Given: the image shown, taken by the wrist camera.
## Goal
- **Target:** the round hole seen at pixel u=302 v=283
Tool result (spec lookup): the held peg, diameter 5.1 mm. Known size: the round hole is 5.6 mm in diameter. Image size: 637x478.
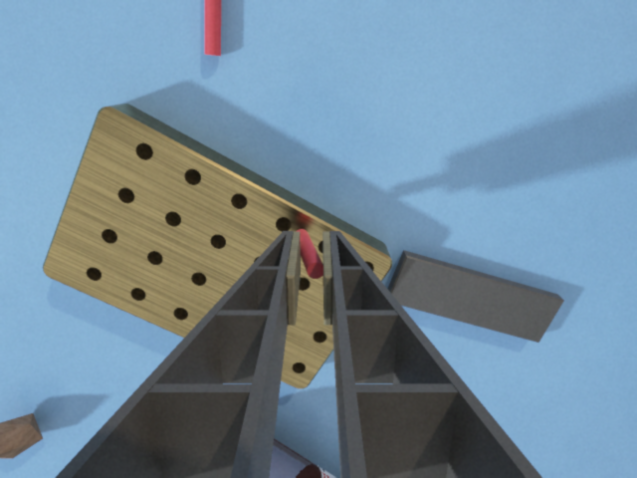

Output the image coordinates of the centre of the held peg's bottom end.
(301, 236)

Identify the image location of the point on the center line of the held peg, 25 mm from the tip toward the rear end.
(314, 266)

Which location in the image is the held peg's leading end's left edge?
(293, 236)

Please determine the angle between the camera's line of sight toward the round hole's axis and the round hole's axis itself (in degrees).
28°

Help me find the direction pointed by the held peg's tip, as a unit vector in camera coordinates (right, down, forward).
[-0.19, -0.35, 0.92]

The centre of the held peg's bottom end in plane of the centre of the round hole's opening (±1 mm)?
No

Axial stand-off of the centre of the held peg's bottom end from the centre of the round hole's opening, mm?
5.3 mm

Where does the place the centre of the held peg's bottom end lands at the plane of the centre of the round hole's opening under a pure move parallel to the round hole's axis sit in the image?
(301, 230)

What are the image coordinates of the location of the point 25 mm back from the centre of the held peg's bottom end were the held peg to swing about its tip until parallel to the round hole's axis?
(297, 268)

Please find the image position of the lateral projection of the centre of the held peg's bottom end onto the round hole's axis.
(302, 290)

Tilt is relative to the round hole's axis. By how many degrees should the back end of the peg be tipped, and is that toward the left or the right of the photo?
11°, toward the left.

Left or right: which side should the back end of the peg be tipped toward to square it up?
Left

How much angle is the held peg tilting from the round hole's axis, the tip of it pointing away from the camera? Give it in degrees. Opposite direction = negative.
2

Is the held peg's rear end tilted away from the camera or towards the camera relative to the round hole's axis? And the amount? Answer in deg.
Towards, 2°

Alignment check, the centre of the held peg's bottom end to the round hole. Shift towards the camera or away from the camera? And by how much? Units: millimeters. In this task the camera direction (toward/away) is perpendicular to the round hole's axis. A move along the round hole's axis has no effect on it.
Away, 21.1 mm

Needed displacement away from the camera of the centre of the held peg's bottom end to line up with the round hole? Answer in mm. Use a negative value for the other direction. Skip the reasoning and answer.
21.1
